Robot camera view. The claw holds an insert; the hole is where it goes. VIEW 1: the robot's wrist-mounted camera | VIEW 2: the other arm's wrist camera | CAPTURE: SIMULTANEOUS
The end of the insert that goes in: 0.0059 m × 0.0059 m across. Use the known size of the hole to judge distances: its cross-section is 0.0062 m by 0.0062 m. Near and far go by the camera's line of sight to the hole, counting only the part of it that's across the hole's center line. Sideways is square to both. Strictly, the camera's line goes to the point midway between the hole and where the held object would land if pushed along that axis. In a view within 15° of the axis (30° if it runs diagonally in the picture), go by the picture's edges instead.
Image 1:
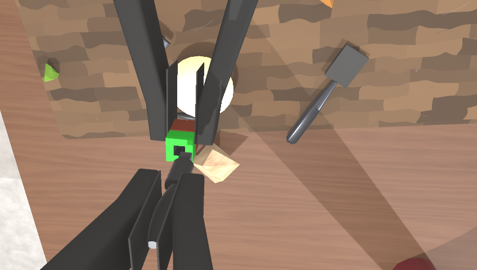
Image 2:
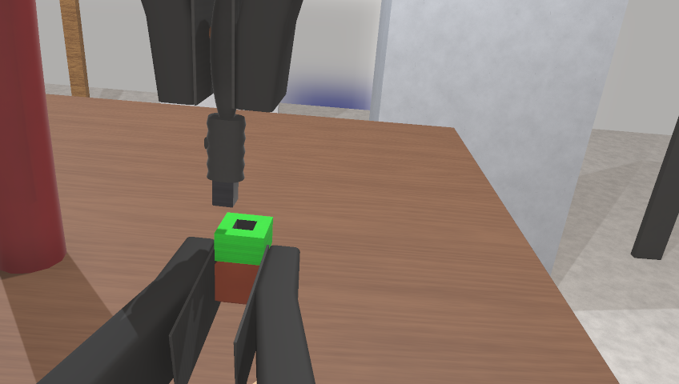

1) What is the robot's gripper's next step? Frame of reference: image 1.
Shift the insert 4.7 mm left and 3.0 mm to the far side. Then slide it straight in.

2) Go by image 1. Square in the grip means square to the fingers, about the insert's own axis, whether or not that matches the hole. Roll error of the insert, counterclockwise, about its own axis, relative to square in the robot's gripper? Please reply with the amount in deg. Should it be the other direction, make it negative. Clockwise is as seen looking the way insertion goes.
0.0

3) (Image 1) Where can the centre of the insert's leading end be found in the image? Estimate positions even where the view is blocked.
(186, 156)

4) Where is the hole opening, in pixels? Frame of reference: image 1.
(179, 150)

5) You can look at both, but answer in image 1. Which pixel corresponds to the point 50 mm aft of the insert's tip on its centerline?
(160, 225)

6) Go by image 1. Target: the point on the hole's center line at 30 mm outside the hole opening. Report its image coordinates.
(165, 184)

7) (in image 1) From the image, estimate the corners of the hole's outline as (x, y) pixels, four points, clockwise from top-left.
(173, 145), (185, 146), (185, 156), (173, 155)

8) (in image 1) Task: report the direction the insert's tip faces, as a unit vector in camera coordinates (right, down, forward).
[0.08, -0.48, 0.87]

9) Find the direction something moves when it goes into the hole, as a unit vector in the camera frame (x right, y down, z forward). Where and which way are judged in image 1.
[0.07, -0.48, 0.88]

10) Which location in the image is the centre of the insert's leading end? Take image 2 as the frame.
(225, 202)

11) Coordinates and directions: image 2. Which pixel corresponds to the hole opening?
(244, 224)

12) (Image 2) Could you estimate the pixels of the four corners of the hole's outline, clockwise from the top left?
(237, 219), (257, 221), (252, 230), (231, 228)

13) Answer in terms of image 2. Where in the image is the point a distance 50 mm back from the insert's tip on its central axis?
(227, 21)

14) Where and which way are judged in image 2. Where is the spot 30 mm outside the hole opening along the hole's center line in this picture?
(245, 126)

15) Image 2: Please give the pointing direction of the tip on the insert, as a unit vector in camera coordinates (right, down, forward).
[-0.10, 0.92, 0.38]

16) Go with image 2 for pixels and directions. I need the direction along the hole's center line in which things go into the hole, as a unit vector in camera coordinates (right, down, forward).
[-0.08, 0.92, 0.39]

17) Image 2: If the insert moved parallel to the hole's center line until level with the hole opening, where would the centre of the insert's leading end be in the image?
(225, 225)

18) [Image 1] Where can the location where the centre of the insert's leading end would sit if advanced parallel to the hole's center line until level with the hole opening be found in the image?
(189, 149)

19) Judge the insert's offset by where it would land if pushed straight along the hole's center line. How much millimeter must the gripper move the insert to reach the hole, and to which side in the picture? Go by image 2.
5.6 mm to the right

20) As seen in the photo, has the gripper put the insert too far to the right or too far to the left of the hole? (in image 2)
It has put it too far to the left.
